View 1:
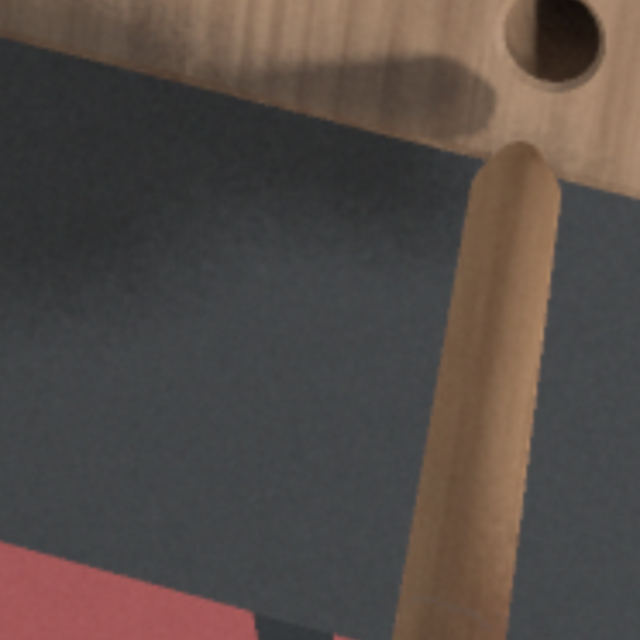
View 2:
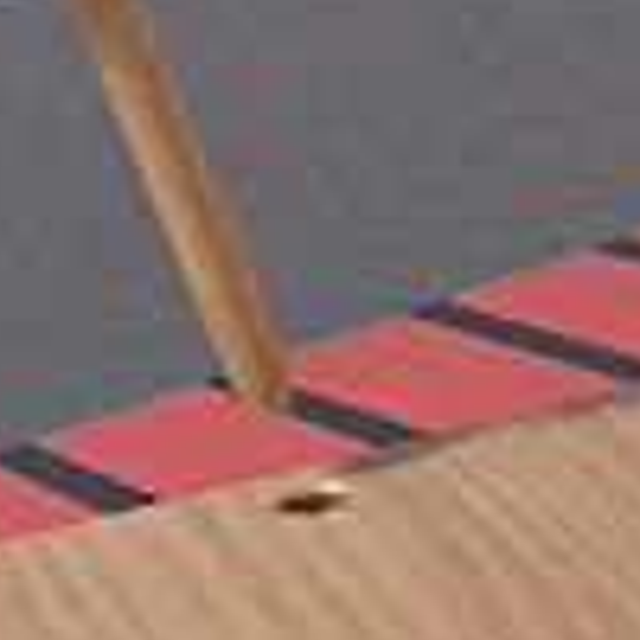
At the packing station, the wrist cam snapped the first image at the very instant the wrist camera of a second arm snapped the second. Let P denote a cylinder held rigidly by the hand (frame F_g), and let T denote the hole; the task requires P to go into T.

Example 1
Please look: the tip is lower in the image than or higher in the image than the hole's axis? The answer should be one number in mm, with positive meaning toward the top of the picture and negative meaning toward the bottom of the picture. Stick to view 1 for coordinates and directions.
-5.7
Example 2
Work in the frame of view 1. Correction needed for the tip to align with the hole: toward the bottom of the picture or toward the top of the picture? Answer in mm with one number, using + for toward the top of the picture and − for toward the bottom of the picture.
5.7
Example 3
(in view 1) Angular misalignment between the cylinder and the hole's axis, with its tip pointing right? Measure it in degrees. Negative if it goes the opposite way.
-9
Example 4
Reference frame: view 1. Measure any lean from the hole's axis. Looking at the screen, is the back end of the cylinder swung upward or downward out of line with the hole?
downward
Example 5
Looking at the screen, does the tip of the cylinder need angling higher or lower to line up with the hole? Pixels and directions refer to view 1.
Lower
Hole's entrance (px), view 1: (549, 38)
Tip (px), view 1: (520, 158)
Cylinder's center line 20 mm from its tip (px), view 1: (485, 393)
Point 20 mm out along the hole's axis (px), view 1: (455, 158)
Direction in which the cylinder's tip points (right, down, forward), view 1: [0.01, -0.57, 0.82]
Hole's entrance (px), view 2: (313, 500)
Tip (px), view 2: (278, 412)
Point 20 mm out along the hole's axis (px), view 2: (281, 273)
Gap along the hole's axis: 6.4 mm
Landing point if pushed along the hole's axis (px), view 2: (288, 483)
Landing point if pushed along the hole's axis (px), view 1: (547, 121)
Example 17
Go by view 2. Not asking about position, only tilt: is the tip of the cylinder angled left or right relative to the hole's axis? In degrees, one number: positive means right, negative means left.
15
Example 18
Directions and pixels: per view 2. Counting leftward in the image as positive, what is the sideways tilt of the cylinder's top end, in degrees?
15°
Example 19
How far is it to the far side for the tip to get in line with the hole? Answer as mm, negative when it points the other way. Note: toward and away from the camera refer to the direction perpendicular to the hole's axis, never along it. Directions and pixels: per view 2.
-5.3
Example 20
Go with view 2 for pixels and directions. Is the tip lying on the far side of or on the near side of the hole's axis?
Far side
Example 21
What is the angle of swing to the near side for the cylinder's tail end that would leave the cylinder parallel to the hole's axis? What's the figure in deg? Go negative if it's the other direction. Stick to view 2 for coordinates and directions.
12
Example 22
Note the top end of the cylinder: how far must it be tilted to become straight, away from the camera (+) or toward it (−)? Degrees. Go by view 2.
-12°
